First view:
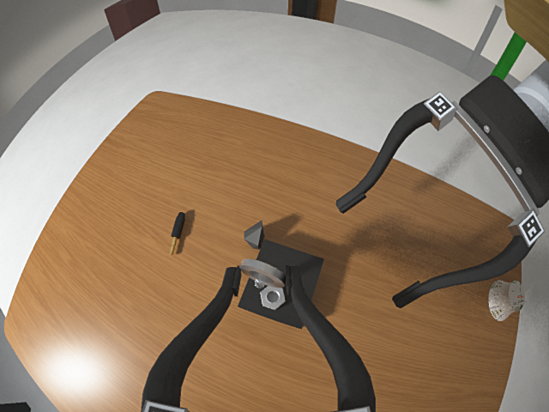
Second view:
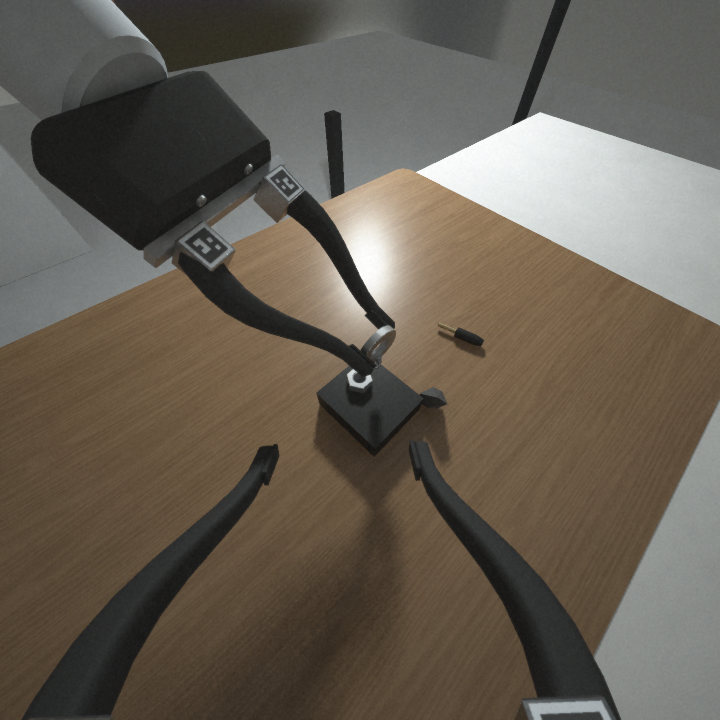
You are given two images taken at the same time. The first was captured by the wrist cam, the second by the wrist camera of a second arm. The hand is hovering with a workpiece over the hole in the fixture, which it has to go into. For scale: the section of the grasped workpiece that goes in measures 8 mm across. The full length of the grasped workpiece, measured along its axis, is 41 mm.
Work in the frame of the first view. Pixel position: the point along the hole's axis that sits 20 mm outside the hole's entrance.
(272, 293)

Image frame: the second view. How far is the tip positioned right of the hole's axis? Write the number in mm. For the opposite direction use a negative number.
11.4

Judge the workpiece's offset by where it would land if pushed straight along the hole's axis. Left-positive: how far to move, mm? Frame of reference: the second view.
11.4 mm

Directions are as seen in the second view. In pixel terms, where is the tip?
(375, 363)

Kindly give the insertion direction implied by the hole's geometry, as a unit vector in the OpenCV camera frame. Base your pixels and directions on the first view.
[-0.03, 0.46, 0.89]

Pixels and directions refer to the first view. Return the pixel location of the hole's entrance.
(272, 296)

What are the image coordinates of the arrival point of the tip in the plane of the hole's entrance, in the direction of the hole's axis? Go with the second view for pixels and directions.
(375, 372)

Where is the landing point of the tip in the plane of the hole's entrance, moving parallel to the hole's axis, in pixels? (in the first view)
(260, 285)

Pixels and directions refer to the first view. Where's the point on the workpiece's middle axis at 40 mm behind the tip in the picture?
(264, 267)

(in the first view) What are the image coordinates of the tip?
(260, 283)

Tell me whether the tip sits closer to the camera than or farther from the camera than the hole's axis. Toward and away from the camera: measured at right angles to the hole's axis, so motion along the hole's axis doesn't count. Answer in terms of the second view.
Farther

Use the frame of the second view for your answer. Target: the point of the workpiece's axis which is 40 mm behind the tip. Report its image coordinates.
(378, 334)

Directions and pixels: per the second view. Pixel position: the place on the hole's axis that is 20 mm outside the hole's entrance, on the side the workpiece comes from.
(359, 362)

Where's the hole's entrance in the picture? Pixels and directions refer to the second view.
(359, 377)

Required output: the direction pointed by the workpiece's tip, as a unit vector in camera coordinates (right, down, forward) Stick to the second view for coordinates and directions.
[-0.02, 0.41, 0.91]

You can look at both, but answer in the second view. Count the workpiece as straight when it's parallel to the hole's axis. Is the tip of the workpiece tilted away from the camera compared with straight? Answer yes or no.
yes

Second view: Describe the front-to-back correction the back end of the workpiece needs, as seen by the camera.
Leaning away from the camera
